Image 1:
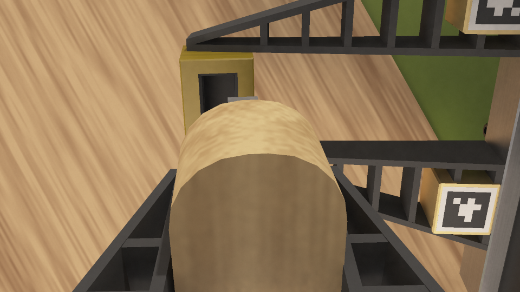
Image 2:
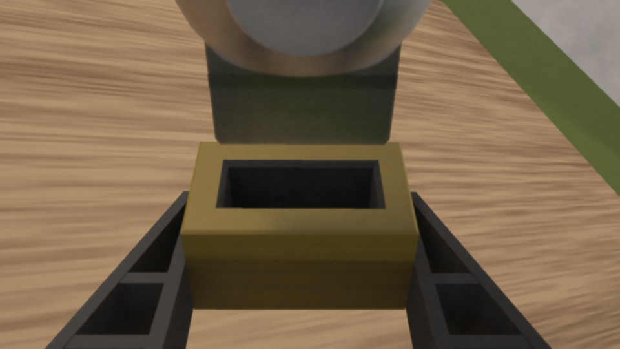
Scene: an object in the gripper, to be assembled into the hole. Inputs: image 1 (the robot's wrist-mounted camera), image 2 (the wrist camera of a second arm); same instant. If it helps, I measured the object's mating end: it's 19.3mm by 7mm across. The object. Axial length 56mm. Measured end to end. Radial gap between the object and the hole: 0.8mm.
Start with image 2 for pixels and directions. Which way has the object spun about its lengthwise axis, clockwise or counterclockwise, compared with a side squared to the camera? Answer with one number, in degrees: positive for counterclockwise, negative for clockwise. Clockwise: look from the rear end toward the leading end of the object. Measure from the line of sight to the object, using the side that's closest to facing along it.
0
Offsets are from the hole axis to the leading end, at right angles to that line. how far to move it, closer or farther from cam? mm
farther, 5.8 mm
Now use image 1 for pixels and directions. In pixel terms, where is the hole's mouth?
(219, 114)
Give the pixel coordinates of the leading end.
(243, 133)
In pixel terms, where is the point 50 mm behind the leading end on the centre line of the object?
(257, 261)
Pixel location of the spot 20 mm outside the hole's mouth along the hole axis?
(219, 145)
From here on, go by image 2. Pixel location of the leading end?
(302, 127)
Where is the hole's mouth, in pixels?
(300, 183)
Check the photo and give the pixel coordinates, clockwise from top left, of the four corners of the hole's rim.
(228, 163), (373, 163), (379, 204), (221, 204)
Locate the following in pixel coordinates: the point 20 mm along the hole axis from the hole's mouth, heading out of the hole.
(301, 55)
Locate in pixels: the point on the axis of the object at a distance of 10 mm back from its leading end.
(302, 50)
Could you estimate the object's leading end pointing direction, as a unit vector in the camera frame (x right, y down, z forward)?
[-0.01, 0.76, 0.65]
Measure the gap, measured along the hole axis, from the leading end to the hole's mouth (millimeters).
13.8 mm
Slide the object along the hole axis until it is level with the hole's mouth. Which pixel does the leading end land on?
(301, 212)
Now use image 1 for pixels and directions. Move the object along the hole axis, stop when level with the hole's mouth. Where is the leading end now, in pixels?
(241, 112)
